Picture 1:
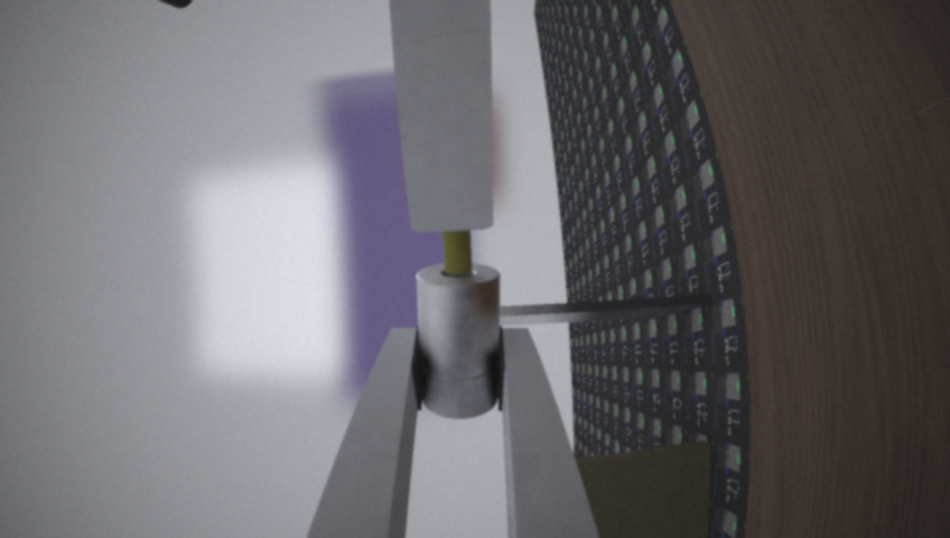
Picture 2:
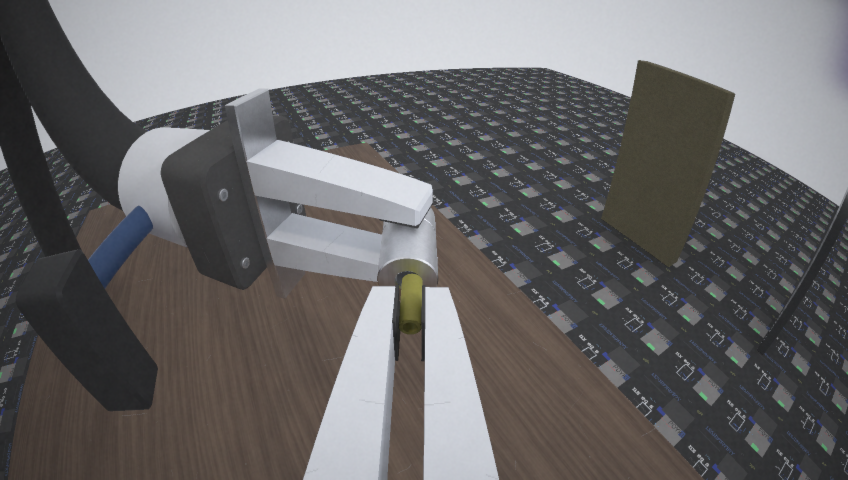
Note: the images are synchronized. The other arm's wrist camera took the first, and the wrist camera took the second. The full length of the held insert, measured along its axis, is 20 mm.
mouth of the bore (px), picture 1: [458, 272]
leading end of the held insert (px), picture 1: [458, 269]
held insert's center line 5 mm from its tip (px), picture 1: [457, 249]
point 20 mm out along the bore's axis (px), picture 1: [457, 186]
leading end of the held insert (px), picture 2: [412, 281]
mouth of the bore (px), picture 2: [407, 280]
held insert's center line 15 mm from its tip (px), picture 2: [410, 315]
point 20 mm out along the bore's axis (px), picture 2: [406, 329]
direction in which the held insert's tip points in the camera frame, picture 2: [0.01, -0.58, 0.81]
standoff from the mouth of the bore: 0.3 mm
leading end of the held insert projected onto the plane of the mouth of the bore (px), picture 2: [412, 280]
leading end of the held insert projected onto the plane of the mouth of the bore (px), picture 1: [458, 271]

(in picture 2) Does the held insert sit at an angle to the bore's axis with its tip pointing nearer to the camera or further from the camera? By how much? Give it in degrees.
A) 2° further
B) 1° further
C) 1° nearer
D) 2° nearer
A

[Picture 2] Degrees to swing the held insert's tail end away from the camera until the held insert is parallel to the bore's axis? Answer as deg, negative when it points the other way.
2

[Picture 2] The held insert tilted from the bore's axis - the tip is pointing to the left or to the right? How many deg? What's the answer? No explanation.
right, 1°

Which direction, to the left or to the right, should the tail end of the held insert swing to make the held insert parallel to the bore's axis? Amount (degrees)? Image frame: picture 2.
right, 1°

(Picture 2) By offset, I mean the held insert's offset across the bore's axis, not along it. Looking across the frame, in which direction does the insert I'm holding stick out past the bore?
To the right.
